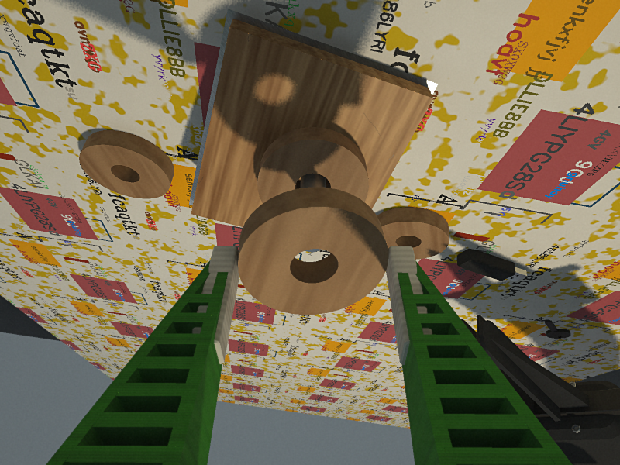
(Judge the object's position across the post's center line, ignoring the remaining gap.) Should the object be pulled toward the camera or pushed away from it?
pushed
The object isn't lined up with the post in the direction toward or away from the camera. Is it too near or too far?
Too near
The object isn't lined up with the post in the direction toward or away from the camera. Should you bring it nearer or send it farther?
Farther
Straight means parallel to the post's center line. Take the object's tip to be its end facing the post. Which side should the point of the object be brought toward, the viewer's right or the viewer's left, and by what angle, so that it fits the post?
The viewer's right, 5°
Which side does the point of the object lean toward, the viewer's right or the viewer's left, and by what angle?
The viewer's left, 5°
